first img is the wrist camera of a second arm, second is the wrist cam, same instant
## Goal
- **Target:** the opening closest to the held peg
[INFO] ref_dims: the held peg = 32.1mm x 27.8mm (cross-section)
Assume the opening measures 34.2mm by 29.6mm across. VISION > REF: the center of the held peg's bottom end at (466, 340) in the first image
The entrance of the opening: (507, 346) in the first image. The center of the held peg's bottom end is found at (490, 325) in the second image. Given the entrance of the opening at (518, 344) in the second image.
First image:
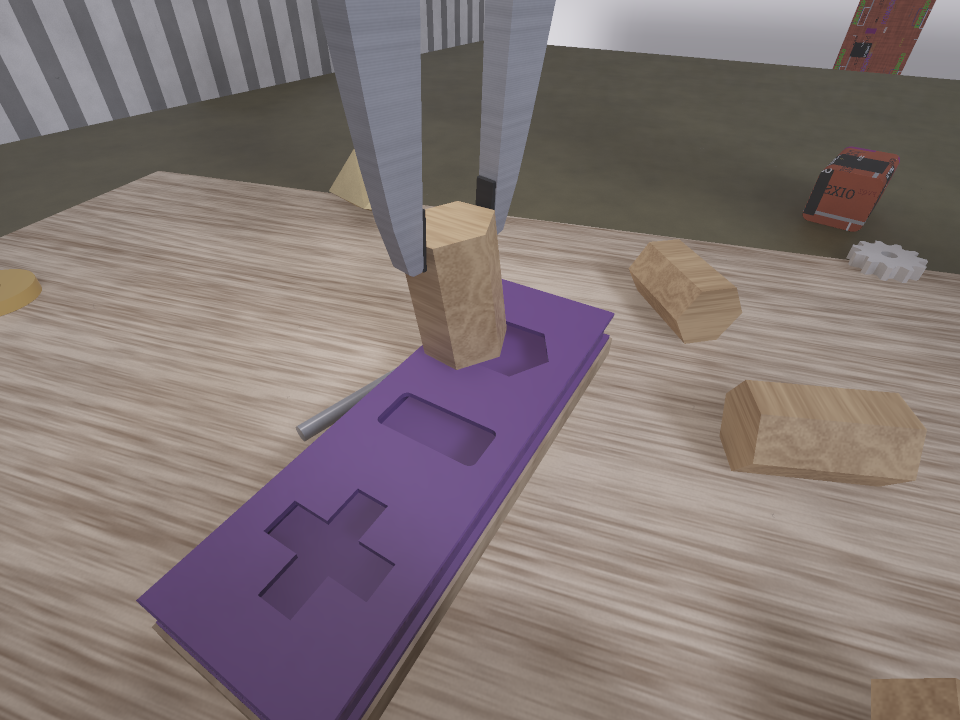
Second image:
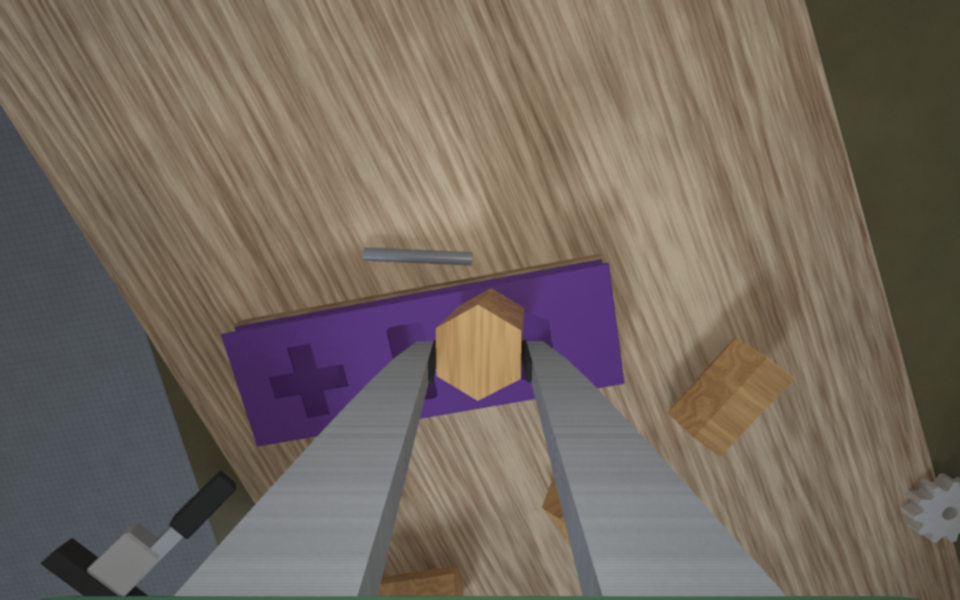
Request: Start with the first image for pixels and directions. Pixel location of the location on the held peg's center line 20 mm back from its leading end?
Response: (458, 295)
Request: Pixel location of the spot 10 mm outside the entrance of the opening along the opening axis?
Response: (508, 325)
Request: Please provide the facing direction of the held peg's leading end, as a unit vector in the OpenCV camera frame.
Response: [0.13, 0.76, 0.64]
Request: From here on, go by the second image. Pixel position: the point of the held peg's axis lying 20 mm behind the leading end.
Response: (486, 335)
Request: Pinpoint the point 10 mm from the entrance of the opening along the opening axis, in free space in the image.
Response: (520, 352)
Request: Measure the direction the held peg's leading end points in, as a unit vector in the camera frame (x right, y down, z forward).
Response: [0.11, -0.14, 0.98]
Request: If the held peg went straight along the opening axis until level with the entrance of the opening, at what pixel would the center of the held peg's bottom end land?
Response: (490, 322)
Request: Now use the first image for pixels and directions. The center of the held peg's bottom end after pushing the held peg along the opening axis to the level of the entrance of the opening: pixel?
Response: (466, 350)
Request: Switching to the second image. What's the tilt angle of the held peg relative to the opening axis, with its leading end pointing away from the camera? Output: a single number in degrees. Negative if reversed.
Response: 5
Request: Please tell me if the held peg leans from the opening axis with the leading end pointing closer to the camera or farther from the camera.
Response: Farther
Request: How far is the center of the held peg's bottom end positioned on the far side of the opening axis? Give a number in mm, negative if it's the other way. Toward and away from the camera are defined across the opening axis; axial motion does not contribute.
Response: -11.8
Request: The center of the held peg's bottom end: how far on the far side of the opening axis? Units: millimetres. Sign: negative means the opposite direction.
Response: -11.8
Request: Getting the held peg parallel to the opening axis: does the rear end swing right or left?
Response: Right
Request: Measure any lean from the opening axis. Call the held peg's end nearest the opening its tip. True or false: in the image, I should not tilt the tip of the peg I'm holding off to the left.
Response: False
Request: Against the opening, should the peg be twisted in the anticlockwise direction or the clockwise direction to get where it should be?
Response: anticlockwise
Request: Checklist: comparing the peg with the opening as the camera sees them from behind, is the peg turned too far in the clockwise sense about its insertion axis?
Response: Yes
